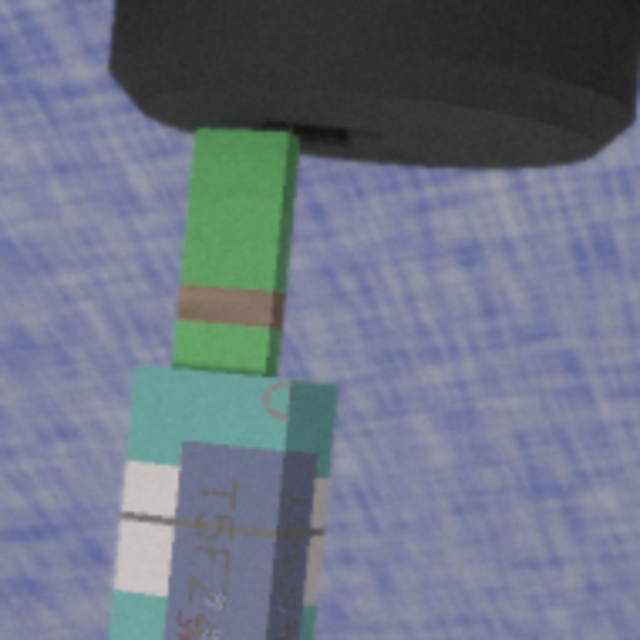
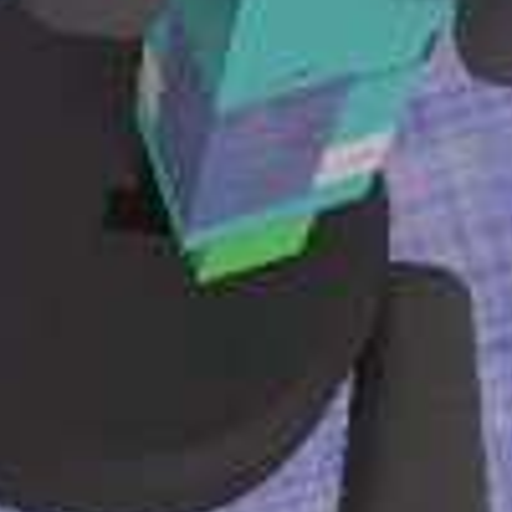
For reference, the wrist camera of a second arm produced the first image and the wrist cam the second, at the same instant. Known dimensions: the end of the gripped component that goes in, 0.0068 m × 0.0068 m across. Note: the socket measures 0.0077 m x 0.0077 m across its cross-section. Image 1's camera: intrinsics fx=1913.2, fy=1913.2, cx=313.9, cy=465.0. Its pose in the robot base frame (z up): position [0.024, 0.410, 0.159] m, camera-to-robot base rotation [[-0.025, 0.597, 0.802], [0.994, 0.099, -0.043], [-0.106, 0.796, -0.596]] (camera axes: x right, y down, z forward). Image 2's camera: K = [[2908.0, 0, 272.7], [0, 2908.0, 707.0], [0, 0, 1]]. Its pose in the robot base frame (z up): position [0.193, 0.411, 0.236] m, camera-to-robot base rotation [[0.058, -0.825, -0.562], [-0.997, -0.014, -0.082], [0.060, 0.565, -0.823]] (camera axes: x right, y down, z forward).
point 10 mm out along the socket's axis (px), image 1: (307, 280)
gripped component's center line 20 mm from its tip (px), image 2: (255, 136)
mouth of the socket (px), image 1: (322, 135)
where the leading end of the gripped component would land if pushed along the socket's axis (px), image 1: (263, 123)
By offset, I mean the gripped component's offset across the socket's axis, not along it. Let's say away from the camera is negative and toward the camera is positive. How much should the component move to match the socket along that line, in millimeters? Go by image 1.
-2.7 mm
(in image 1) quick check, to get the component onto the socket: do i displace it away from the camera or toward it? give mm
away from the camera, 2.7 mm
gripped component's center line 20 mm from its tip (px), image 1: (232, 435)
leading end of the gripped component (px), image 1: (261, 138)
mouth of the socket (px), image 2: (171, 174)
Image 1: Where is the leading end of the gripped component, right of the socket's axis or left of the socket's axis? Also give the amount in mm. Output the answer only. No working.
4.0 mm left
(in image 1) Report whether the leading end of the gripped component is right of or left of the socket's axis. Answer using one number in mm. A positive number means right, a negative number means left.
-4.0
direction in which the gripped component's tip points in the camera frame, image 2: [-0.08, 0.07, 0.99]
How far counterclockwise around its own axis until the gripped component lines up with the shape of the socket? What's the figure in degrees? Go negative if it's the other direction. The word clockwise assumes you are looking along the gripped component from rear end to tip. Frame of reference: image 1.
-25
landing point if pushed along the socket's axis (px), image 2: (230, 222)
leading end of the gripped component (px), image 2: (231, 218)
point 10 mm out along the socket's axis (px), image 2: (179, 133)
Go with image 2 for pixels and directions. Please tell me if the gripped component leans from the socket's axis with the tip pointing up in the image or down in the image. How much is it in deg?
0°
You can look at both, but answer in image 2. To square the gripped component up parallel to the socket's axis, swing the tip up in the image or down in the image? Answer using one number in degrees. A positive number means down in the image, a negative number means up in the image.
0
